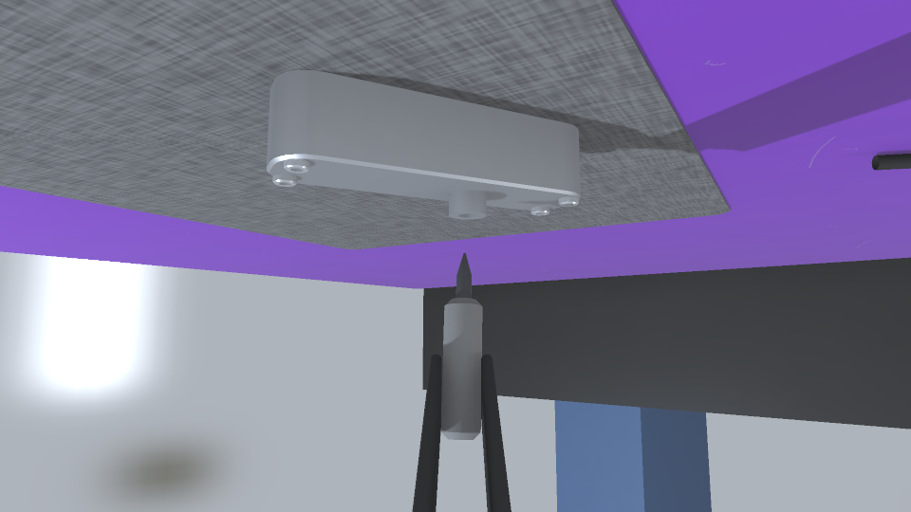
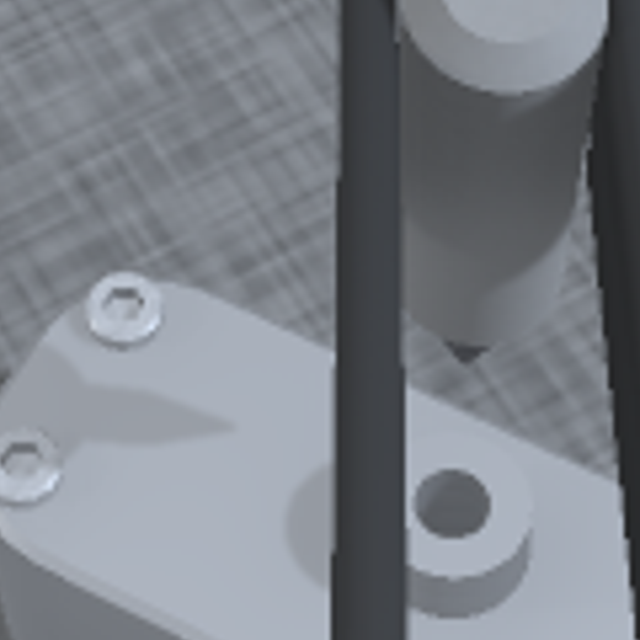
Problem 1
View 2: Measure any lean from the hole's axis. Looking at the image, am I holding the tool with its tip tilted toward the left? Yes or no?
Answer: Yes

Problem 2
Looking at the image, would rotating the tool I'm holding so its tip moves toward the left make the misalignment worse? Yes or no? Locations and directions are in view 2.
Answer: Yes

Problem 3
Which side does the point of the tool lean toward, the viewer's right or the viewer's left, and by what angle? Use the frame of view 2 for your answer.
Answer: The viewer's left, 2°

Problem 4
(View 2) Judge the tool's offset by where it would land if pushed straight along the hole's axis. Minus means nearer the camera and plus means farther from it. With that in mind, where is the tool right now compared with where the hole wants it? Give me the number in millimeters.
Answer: +5 mm

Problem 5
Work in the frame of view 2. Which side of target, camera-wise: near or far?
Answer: Far.

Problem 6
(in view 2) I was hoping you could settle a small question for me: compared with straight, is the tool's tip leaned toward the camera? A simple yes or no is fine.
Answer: No

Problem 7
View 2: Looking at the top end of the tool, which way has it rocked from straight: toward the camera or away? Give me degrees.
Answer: Toward the camera, 7°
